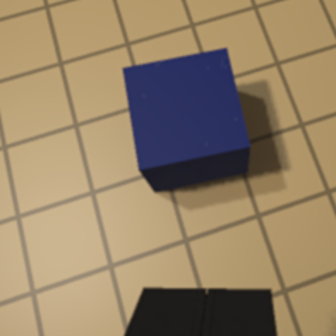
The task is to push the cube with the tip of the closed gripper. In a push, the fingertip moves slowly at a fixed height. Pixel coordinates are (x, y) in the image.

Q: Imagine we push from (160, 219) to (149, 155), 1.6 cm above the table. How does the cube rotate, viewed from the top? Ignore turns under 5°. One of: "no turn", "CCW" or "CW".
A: CW
